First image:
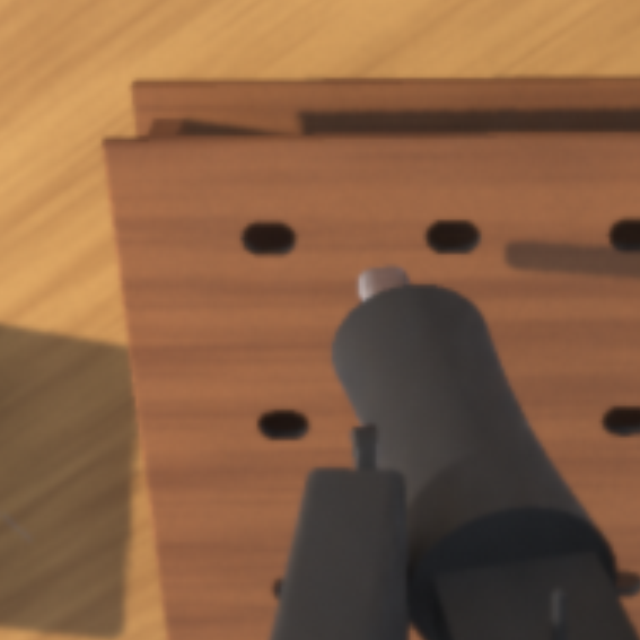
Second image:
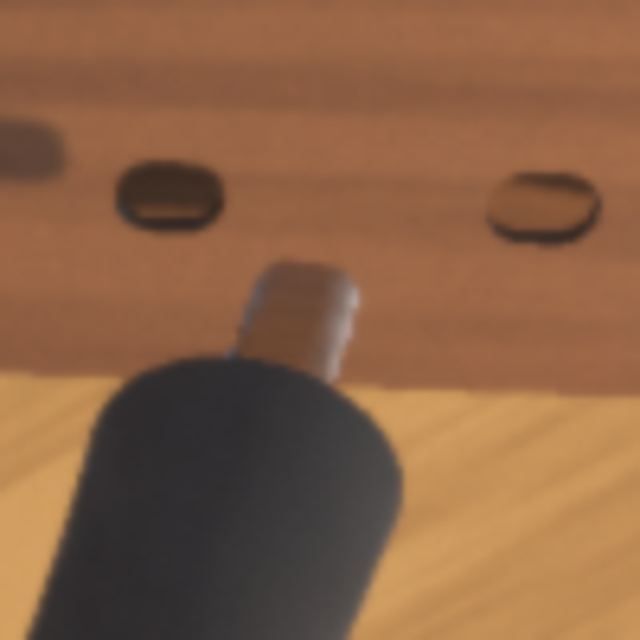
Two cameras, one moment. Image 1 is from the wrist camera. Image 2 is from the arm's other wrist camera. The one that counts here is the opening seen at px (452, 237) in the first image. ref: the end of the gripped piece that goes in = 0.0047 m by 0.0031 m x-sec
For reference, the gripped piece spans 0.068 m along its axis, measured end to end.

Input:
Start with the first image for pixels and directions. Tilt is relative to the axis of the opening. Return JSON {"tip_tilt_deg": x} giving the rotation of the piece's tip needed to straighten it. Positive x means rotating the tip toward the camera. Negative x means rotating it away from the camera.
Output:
{"tip_tilt_deg": 7}
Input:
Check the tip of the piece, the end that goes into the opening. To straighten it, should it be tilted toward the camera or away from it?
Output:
Toward the camera
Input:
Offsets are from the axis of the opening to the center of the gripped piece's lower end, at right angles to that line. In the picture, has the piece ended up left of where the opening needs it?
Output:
Yes
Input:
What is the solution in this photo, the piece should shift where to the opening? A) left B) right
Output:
B
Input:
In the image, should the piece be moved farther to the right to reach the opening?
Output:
Yes
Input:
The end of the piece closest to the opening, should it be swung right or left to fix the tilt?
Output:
It should be swung right.
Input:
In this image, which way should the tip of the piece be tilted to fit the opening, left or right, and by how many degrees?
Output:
Right, 11 degrees
